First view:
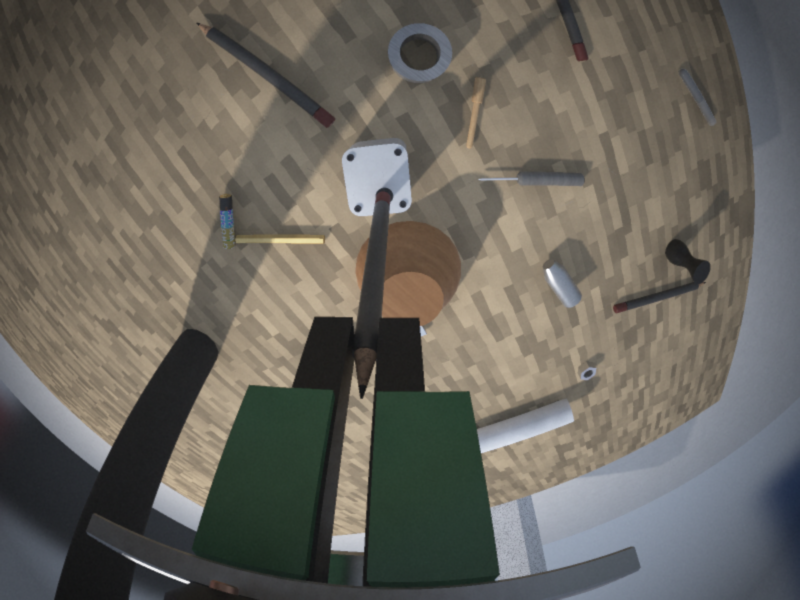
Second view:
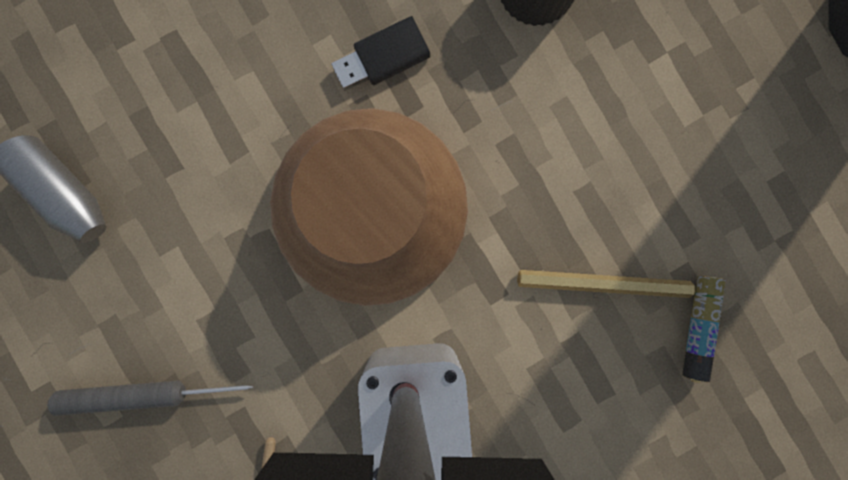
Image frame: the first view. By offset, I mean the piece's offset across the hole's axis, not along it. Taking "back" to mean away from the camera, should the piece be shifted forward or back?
forward
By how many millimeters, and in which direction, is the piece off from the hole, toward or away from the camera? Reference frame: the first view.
1 mm away from the camera
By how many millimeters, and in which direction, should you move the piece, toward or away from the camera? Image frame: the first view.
1 mm toward the camera
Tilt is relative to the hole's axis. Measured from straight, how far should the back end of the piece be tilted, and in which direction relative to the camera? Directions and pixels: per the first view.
9°, toward the camera
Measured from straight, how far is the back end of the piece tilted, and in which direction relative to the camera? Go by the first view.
9°, away from the camera
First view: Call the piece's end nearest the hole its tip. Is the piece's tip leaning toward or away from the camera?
It's leaning toward the camera.
